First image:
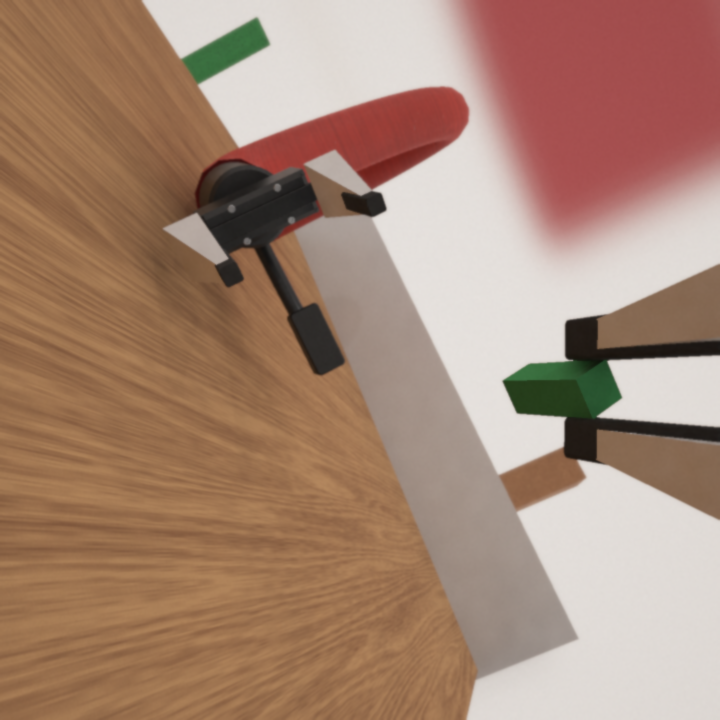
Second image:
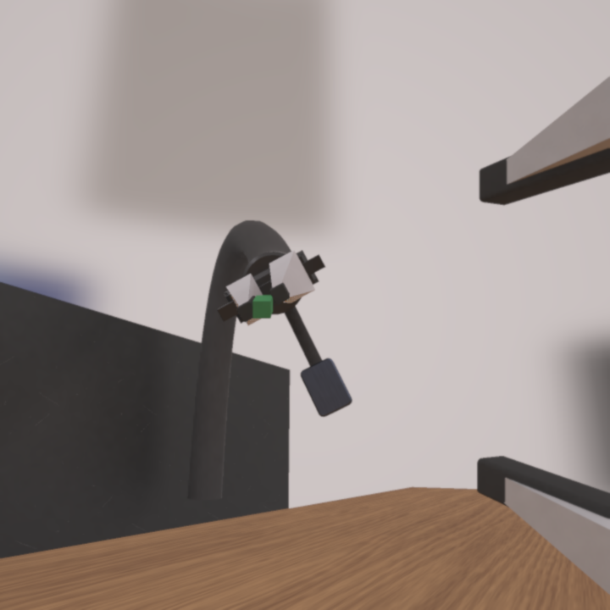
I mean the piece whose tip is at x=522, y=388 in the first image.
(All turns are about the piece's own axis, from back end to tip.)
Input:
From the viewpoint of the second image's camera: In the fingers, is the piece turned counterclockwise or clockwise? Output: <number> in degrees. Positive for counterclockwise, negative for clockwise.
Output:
-29
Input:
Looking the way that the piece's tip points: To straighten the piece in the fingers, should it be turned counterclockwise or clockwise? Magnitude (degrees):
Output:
clockwise, 29°
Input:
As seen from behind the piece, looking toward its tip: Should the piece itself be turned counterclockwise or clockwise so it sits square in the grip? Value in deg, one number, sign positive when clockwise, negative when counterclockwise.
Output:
29
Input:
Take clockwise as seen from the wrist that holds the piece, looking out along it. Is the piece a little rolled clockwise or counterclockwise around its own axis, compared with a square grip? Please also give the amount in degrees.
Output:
counterclockwise, 29°
